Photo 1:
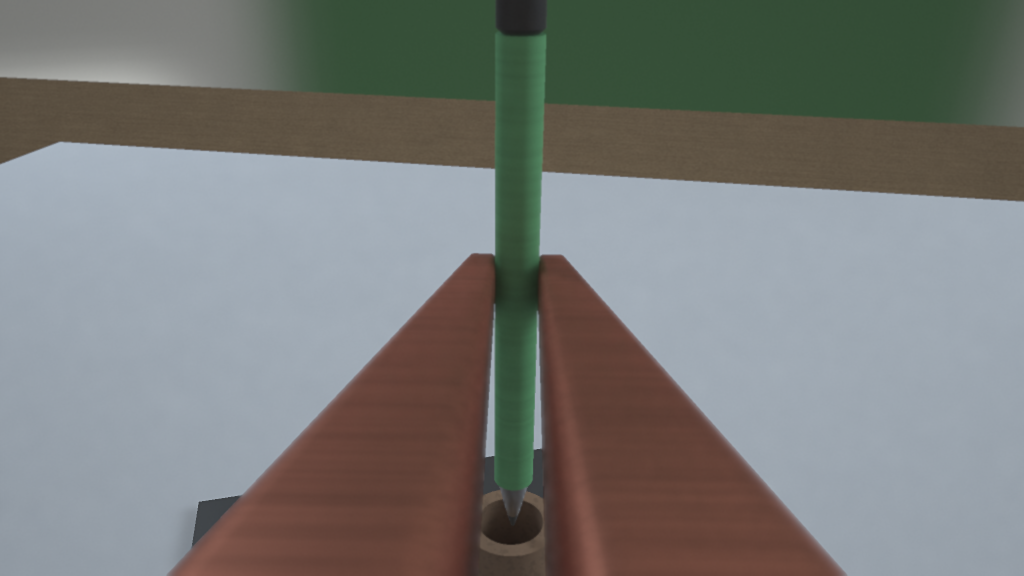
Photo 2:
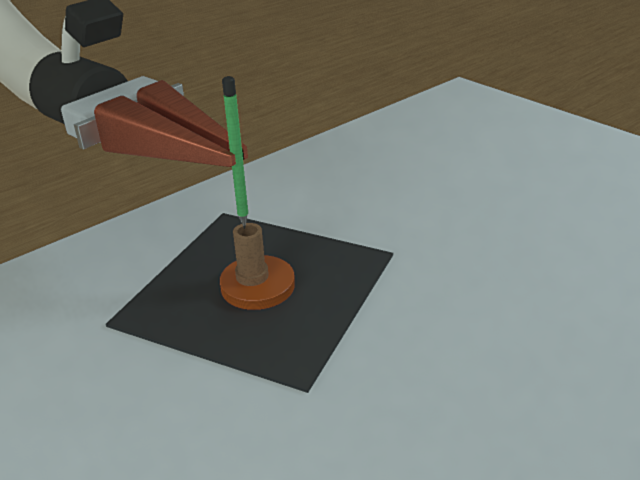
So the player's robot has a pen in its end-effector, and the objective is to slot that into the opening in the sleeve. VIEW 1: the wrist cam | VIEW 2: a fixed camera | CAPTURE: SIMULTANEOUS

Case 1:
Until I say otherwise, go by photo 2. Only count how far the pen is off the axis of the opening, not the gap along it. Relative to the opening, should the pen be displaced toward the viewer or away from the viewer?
Toward the viewer
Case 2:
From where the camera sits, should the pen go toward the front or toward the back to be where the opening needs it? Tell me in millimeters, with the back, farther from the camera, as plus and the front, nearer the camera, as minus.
-1.5 mm
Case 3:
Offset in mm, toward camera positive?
-1.5 mm
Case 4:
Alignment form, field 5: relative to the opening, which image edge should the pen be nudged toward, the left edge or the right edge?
Right edge
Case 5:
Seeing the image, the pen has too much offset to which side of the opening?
The left
